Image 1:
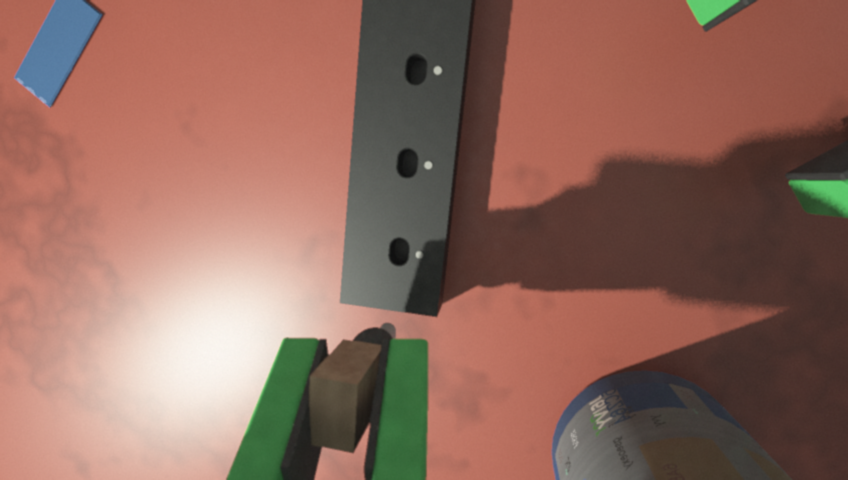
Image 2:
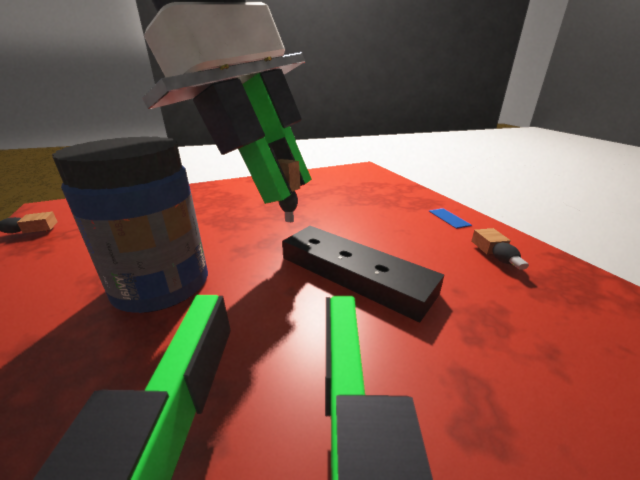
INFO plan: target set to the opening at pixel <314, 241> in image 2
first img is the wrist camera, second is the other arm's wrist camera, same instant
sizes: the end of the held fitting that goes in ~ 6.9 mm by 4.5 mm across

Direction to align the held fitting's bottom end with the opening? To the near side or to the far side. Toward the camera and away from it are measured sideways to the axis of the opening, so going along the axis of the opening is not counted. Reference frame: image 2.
Near side
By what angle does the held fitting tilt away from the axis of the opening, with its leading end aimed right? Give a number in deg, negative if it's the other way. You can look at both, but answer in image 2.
1
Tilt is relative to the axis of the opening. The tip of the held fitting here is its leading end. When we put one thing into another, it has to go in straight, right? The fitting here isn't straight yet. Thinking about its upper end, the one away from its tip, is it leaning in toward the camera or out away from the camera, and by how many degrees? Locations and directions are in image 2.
Out away from the camera, 4 degrees.
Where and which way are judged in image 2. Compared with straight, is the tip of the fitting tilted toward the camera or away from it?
The tip is tilted 4° toward the camera.
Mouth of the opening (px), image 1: (399, 251)
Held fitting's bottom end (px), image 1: (388, 333)
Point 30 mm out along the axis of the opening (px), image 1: (372, 274)
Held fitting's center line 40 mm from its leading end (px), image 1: (332, 413)
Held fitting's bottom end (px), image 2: (289, 221)
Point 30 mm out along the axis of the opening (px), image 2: (313, 198)
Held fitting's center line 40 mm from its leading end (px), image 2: (285, 161)
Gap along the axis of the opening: 9 mm
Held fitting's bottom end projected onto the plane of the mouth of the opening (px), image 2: (290, 232)
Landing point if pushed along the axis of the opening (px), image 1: (394, 324)
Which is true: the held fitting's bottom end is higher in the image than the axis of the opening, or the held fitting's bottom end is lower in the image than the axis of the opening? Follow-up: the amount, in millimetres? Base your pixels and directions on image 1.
Lower, 21 mm
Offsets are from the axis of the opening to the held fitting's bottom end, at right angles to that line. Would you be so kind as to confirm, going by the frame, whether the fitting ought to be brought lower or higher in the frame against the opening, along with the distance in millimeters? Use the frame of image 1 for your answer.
Higher, 21 mm
